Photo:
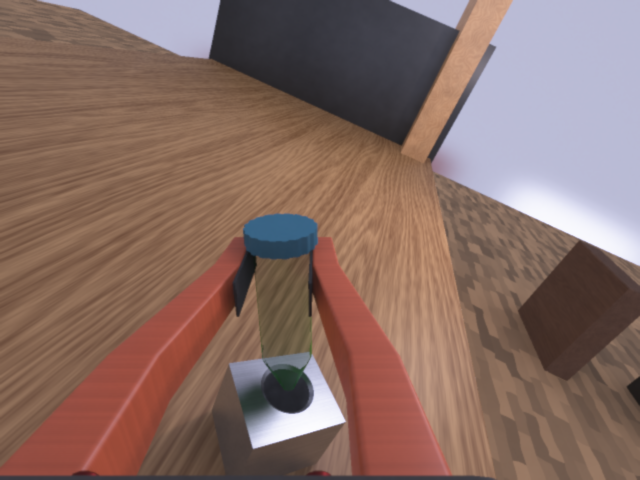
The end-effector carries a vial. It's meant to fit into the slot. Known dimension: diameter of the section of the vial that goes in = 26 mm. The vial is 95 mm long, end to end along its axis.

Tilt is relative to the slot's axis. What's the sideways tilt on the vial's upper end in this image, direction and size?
Left, 21.7°
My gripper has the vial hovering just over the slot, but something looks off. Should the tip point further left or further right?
Further left.
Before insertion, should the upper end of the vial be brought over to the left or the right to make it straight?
right
